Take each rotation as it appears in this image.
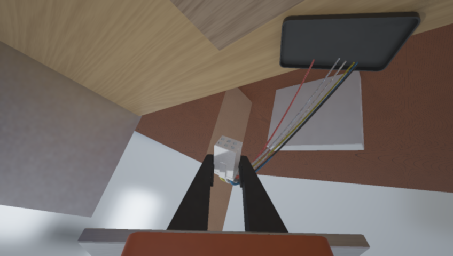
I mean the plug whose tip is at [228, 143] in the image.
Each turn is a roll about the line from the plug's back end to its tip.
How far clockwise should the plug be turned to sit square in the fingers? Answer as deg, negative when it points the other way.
-26
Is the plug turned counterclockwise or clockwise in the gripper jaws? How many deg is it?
clockwise, 26 degrees
